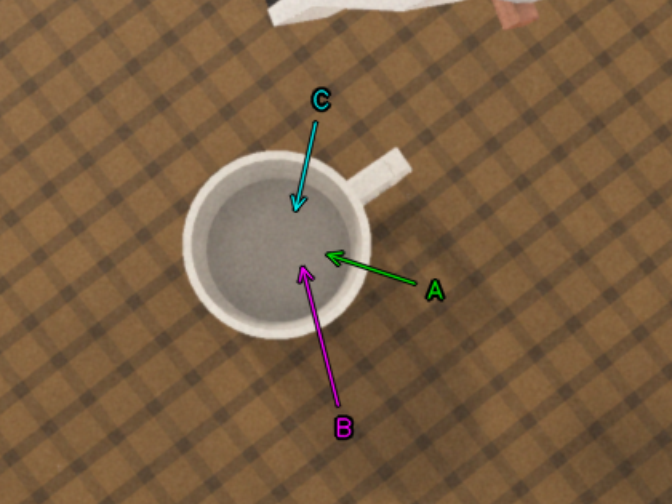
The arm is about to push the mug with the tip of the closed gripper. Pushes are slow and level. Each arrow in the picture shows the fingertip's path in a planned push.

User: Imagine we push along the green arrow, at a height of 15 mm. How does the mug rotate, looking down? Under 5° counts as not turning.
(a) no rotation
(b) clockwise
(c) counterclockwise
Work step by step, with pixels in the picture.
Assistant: The push goes from (414, 283) to (328, 254).
In the picture, it goes mostly left.
The center of mass is at (288, 240).
The push's line passes through the center of mass.
Pushing left, through the center of mass, slides it with almost no turn.
Answer: a
